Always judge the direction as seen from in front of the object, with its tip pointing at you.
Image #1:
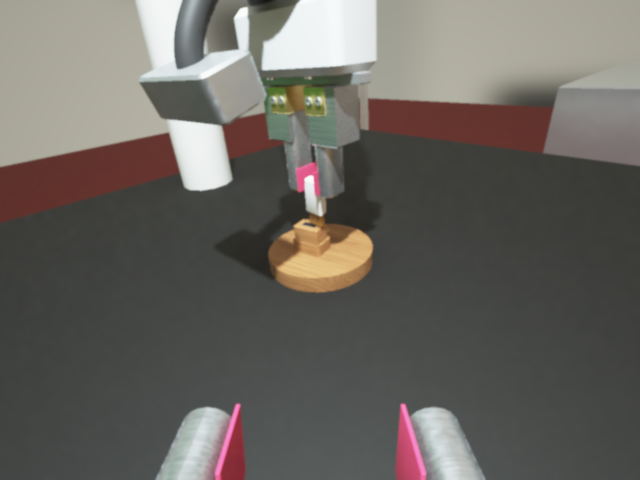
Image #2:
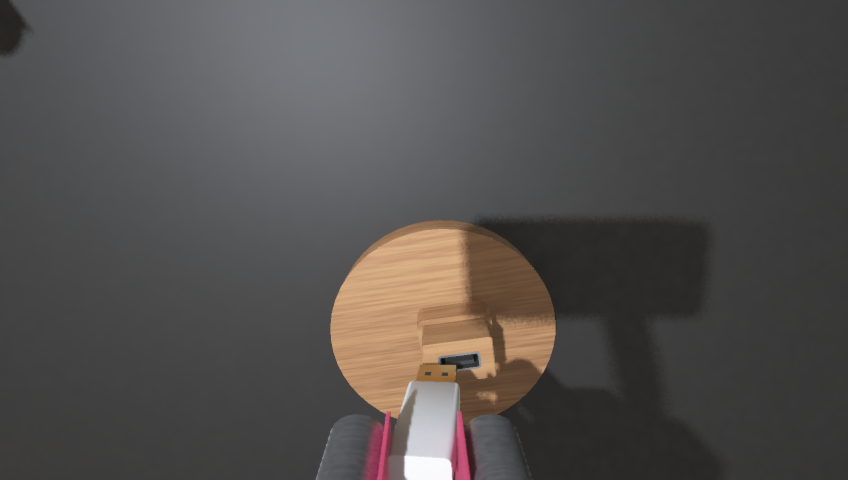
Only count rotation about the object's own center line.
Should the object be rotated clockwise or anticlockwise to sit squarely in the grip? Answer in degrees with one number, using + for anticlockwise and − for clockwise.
3
